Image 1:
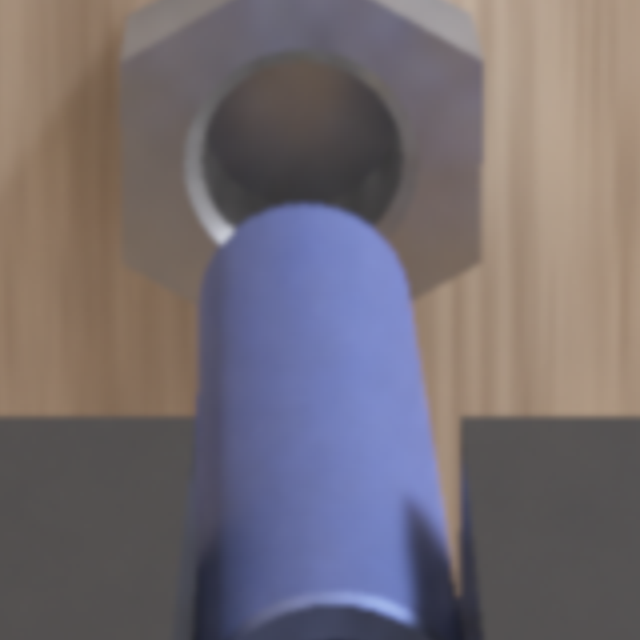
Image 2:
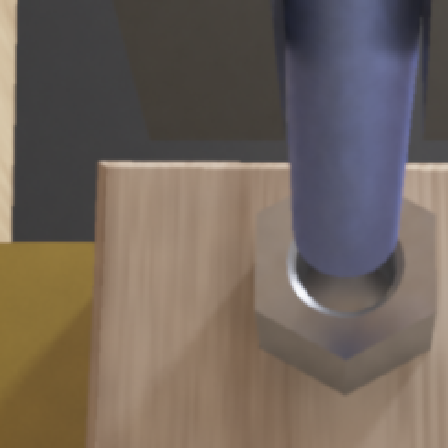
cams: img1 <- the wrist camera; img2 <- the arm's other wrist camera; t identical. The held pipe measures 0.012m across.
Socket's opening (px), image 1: [302, 163]
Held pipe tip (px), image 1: [303, 305]
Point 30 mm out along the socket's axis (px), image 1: [309, 304]
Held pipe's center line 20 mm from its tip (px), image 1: [312, 422]
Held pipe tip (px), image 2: [345, 227]
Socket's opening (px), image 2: [346, 261]
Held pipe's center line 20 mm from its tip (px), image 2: [348, 147]
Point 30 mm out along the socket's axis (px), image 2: [347, 149]
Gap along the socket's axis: 18.2 mm
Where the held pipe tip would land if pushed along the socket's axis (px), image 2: [344, 289]
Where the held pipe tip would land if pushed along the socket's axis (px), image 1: [300, 220]
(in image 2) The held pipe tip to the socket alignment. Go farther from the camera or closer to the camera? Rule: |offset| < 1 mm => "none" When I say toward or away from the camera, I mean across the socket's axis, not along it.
Farther
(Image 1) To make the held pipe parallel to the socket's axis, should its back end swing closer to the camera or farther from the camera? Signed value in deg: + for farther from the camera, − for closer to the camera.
-1
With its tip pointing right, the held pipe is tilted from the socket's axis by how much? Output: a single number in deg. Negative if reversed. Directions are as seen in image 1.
0
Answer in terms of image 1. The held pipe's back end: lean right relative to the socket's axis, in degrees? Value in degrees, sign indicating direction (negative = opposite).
0
